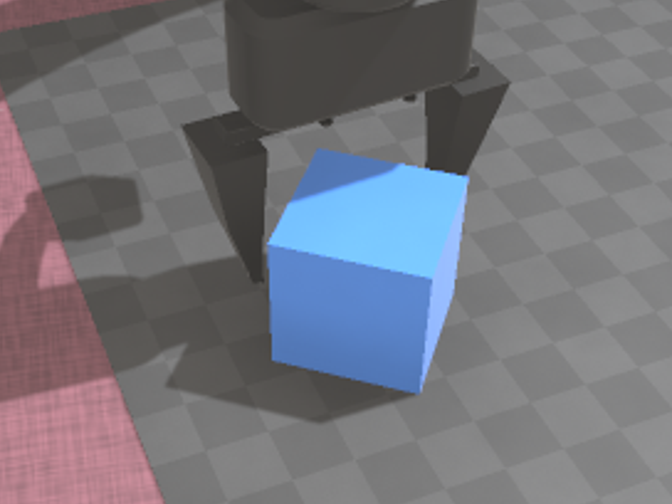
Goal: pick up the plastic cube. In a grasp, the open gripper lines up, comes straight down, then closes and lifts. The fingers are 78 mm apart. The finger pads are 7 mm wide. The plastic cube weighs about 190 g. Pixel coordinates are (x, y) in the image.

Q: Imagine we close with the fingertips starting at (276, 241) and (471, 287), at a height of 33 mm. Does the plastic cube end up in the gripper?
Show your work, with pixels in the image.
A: Way in: clear.
The fingers overlap it by 27 mm from their tips.
Width at the pads: 59 mm
Once gripped, the pads press on it head-on.
Weight: about 190 g
Center of mass: (368, 270), 2 mm horizontally from the middle of where it's gripped
The pads can hold that.
Answer: Yes
